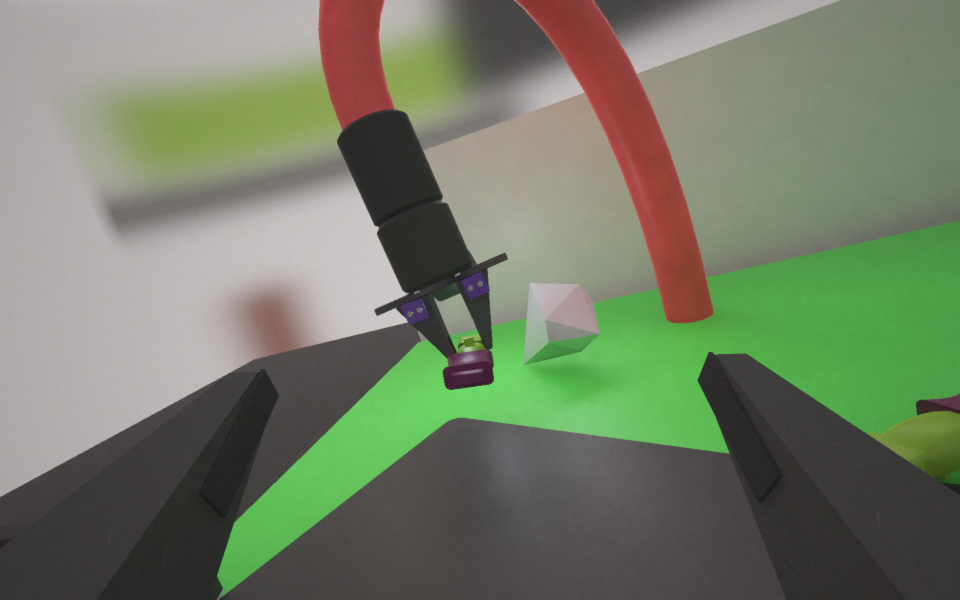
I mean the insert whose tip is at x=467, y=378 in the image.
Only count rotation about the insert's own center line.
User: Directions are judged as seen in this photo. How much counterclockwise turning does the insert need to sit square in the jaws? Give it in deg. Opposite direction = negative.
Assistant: 15
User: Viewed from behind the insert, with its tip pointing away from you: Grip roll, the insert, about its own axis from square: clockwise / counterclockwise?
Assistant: counterclockwise
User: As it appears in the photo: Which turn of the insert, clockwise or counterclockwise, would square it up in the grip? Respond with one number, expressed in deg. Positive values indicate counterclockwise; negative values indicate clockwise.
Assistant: 15
